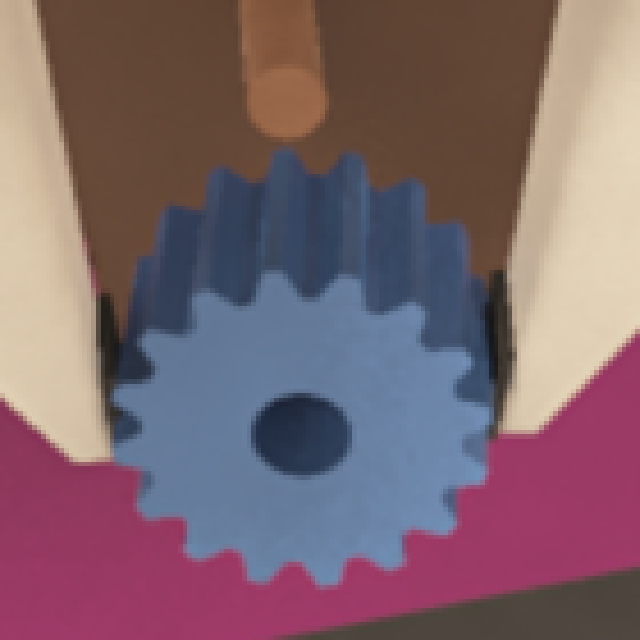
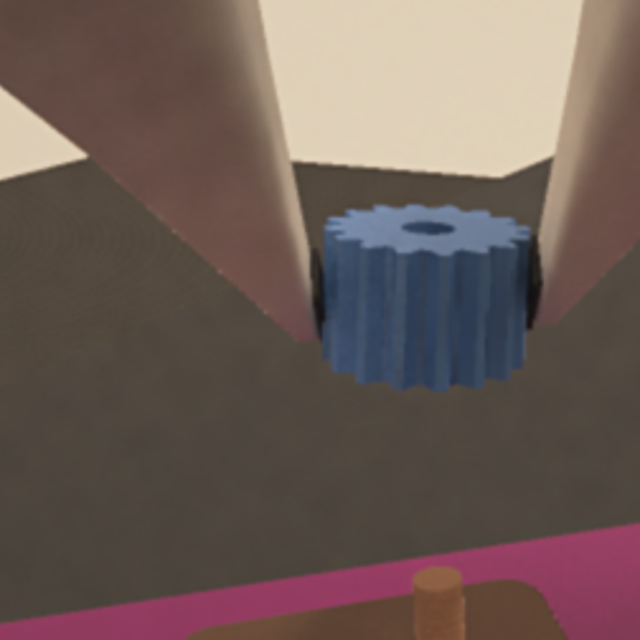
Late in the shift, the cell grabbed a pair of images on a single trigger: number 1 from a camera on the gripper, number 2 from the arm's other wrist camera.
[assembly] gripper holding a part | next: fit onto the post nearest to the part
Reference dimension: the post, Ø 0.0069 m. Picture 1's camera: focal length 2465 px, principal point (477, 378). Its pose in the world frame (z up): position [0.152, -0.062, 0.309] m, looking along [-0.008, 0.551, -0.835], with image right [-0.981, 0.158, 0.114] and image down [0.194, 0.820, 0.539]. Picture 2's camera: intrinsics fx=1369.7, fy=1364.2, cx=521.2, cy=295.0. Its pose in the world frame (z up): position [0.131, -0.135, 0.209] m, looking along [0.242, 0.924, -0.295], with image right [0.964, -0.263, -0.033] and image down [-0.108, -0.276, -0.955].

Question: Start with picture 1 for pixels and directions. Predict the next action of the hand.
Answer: Swing the part's back end 5° right, pivoting on its leading end. Shift the part 0.8 mm to the near side. Then slide it straight on.
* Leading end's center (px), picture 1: (309, 304)
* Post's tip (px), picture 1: (287, 103)
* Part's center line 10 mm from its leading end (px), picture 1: (305, 375)
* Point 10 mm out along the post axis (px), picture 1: (293, 156)
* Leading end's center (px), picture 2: (423, 356)
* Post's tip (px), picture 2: (437, 578)
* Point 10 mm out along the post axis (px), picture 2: (433, 513)
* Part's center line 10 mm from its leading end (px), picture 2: (426, 285)
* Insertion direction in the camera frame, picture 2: [0.03, 0.95, 0.29]
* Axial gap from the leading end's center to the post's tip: 32.8 mm
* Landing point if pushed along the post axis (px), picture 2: (436, 575)
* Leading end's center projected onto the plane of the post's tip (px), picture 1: (288, 111)

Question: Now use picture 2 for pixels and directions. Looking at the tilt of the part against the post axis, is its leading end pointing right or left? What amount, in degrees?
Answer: 5° left

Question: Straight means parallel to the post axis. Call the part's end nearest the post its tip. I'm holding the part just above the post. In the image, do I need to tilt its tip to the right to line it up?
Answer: Yes
